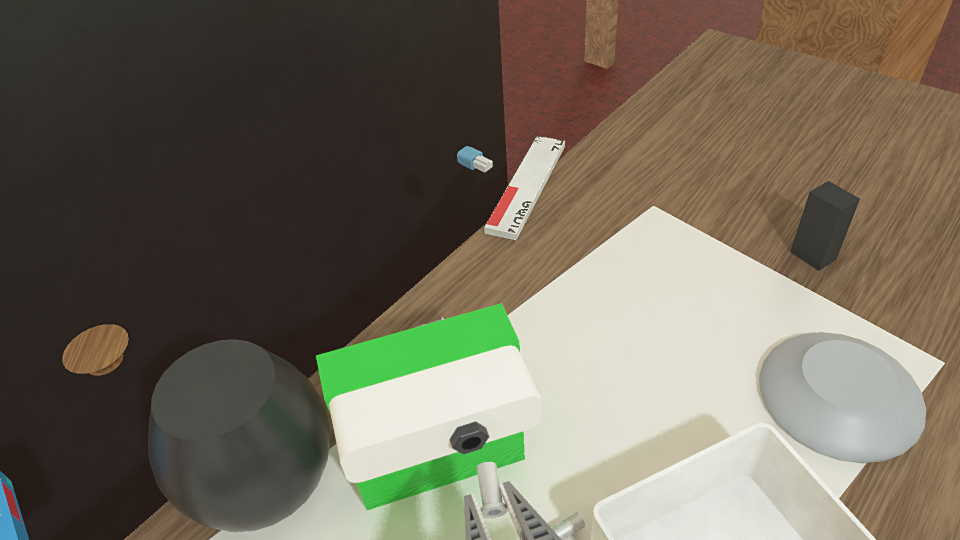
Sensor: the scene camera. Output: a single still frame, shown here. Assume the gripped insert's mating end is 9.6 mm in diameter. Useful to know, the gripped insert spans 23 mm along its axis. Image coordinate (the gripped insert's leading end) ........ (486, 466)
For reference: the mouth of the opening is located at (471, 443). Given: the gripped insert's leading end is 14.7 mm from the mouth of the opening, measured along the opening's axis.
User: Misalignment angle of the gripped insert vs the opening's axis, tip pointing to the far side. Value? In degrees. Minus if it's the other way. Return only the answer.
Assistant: -3
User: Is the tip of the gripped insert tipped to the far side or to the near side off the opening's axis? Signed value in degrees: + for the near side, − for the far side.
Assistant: 3
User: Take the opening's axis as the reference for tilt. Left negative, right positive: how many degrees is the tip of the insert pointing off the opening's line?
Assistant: 10°
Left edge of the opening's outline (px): (461, 447)
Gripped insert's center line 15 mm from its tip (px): (491, 495)
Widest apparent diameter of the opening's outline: 21 px
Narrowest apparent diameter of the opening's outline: 11 px
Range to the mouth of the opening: 36.8 cm
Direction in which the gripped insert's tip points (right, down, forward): [-0.15, -0.74, 0.65]
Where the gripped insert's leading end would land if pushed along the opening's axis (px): (477, 441)
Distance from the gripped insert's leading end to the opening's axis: 3.1 mm
